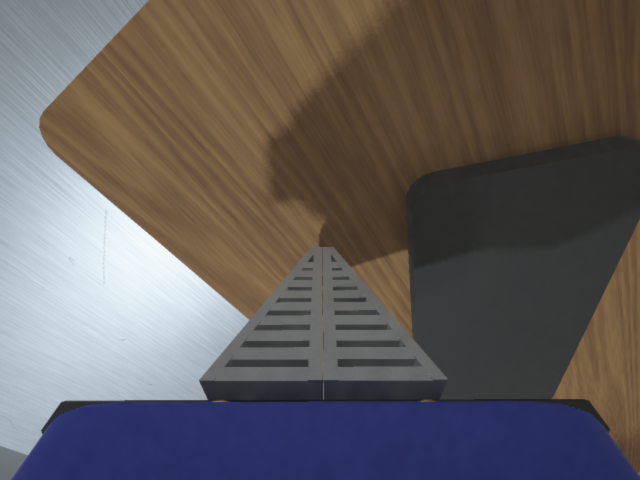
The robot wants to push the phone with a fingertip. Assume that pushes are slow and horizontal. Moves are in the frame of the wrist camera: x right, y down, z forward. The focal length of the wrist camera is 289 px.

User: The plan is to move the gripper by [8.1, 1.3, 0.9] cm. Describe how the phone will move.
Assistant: It slides, and turns clockwise by about 25° (seen from above).

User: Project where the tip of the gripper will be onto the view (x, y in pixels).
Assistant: [532, 298]

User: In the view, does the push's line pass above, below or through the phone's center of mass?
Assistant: Above it
